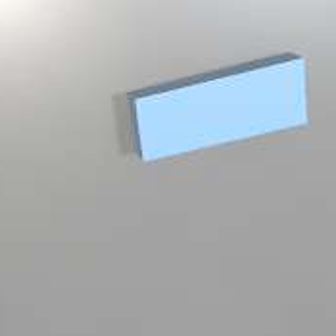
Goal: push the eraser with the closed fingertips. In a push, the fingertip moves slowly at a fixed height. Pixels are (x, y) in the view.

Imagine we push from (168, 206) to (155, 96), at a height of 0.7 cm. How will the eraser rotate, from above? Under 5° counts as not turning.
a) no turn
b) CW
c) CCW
b

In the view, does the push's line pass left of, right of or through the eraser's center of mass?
Left of it

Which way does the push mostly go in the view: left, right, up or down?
up
